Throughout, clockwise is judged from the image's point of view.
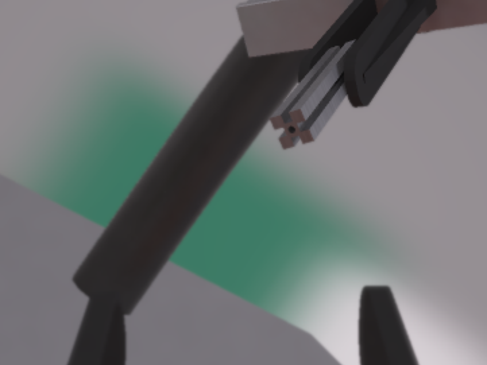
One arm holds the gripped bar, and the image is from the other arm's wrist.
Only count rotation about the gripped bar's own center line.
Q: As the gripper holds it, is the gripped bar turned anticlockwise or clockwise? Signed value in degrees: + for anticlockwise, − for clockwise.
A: 10

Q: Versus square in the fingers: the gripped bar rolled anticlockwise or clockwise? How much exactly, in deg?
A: anticlockwise, 10°

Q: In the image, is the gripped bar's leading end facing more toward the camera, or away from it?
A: toward
